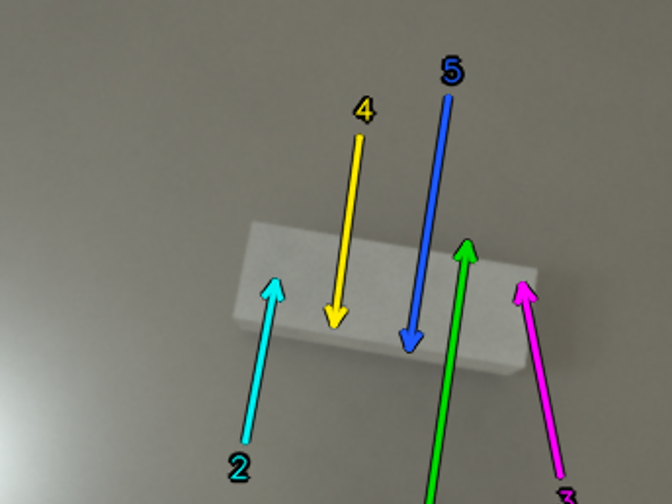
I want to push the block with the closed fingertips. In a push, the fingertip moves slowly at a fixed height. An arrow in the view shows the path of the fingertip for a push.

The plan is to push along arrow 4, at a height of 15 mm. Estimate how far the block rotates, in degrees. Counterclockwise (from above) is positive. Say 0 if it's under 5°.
47
